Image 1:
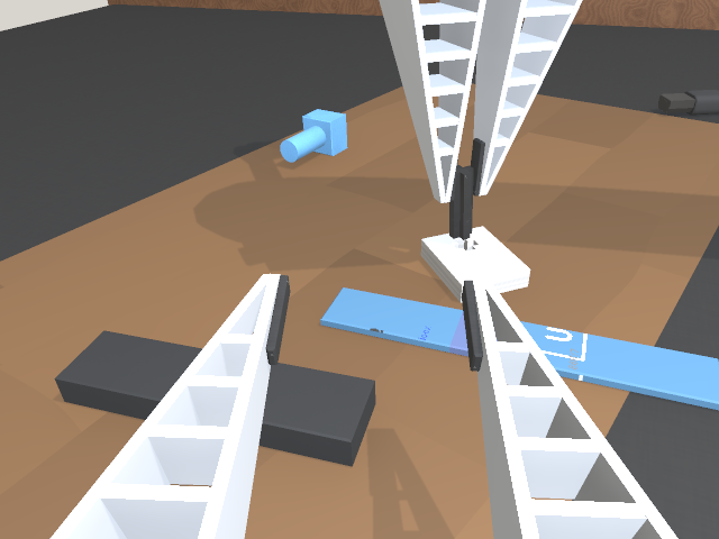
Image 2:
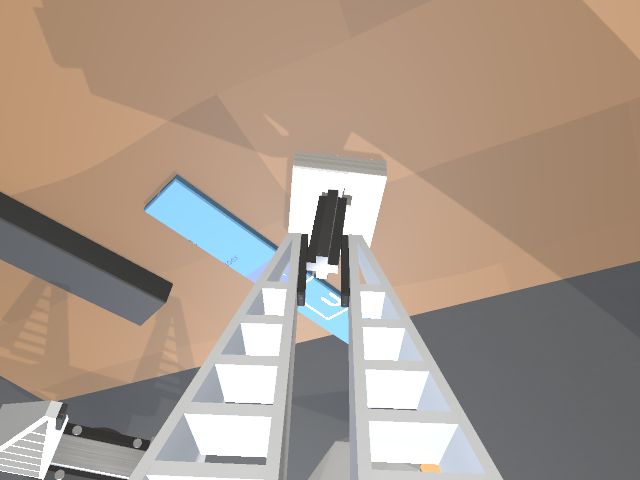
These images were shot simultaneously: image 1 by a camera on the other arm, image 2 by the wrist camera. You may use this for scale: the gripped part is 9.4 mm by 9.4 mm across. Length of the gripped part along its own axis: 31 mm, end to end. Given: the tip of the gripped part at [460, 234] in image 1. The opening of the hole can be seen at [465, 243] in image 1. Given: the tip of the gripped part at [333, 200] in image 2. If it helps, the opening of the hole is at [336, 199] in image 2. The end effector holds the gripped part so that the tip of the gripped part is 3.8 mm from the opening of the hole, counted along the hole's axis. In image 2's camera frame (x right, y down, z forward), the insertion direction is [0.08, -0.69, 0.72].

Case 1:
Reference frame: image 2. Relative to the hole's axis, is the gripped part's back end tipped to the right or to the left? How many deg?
Left, 4 deg

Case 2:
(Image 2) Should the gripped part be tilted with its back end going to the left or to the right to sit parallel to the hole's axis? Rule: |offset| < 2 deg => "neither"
Right

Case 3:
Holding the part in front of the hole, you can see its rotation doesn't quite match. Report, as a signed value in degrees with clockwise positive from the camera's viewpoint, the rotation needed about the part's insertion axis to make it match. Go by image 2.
+5 degrees

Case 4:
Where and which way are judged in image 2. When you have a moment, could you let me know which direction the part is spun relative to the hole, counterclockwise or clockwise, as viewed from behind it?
Counterclockwise

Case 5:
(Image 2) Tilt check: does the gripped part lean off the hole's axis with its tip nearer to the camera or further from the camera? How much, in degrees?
0 deg

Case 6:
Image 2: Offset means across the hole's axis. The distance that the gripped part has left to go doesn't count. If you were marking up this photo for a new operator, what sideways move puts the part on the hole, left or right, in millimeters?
Right, 1.2 mm

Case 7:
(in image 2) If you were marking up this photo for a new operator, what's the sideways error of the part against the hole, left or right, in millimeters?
Left, 1.2 mm

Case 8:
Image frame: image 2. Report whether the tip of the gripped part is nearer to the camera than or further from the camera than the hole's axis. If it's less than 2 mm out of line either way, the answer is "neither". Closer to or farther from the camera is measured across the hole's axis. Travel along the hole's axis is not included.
Nearer

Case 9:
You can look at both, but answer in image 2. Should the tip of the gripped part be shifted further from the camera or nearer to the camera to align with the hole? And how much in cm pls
Further, 0.25 cm
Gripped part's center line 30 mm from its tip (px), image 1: [461, 171]
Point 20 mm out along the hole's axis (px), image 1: [468, 202]
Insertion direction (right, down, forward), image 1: [0.03, 0.83, 0.55]
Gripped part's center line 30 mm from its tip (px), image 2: [322, 265]
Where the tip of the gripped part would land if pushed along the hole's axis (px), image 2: [333, 193]
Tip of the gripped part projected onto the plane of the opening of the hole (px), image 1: [460, 241]

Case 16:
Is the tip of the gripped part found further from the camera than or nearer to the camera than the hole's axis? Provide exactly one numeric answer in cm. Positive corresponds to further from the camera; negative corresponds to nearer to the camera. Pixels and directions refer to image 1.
0.15
